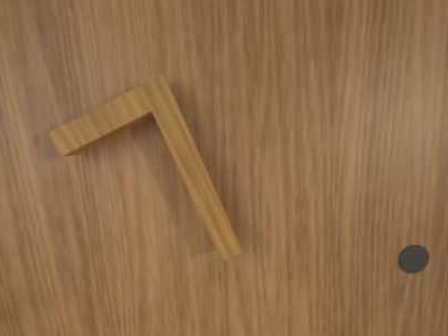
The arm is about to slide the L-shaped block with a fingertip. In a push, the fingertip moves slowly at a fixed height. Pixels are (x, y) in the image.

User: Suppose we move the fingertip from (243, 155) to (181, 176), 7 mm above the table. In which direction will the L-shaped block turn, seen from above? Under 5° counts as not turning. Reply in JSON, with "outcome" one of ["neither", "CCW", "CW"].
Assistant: {"outcome": "CW"}
